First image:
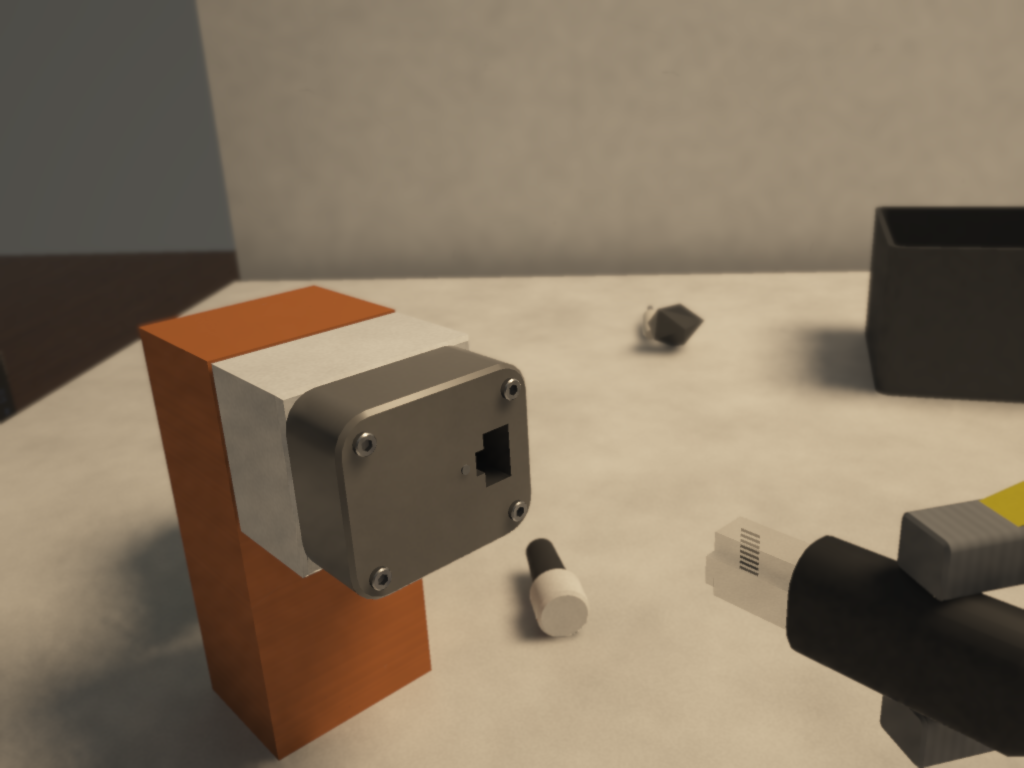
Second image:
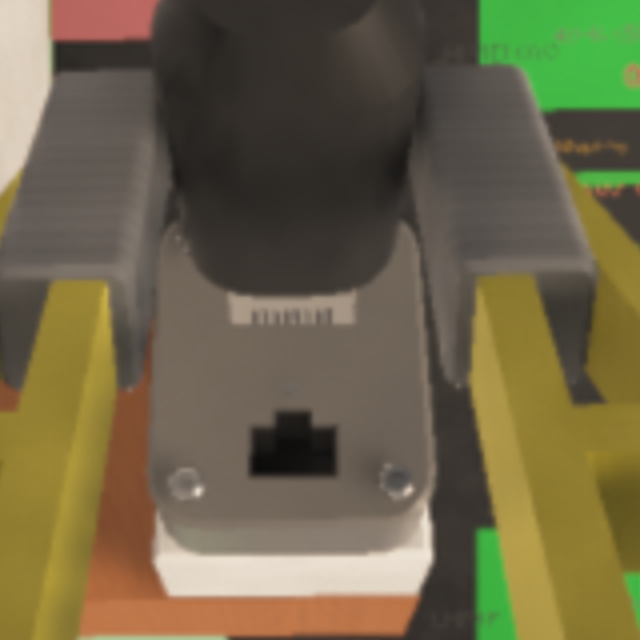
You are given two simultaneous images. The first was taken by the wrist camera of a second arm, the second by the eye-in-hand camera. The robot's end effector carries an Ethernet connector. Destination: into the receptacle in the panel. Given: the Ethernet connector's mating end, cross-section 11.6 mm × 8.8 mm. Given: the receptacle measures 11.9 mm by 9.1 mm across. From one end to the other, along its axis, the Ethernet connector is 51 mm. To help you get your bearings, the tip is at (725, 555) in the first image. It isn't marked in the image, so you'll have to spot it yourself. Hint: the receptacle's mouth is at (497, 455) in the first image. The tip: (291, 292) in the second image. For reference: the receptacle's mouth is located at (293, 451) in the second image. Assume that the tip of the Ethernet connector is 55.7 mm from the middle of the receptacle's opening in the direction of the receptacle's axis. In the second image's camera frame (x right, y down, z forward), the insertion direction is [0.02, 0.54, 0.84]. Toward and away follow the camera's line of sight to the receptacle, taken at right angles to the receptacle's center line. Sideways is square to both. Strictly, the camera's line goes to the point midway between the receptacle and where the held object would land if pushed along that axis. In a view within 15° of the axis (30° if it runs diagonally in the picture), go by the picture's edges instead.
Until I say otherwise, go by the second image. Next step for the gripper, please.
It's lined up and straight, so push it straight in.
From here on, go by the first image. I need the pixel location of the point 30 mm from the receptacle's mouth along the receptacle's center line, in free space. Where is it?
(606, 503)
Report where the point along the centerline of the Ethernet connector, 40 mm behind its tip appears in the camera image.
(984, 668)
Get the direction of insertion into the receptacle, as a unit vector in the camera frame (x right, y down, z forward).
[-0.67, -0.22, 0.71]
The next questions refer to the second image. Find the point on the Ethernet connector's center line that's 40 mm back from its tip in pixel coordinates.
(288, 74)
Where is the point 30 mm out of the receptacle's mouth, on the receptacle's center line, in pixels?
(292, 378)
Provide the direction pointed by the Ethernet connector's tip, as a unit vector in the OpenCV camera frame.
[0.02, 0.54, 0.84]
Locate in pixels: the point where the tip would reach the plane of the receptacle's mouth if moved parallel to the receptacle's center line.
(294, 451)
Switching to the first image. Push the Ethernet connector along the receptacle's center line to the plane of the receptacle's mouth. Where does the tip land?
(497, 455)
